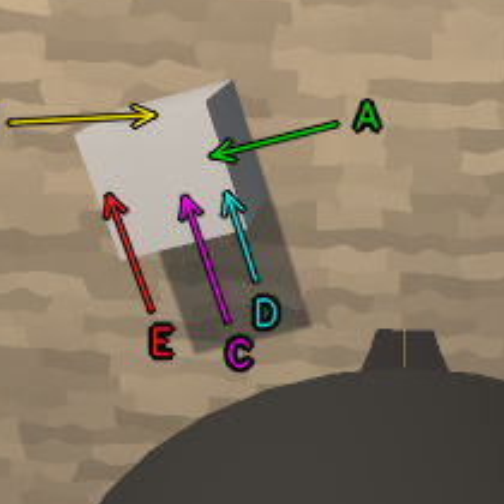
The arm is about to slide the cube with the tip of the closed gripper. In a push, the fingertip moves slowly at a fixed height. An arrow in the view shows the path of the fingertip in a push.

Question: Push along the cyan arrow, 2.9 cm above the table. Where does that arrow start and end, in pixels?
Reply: From (255, 280) to (227, 194)

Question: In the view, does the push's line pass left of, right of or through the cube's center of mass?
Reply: Right of it

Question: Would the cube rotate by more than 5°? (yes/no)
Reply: yes
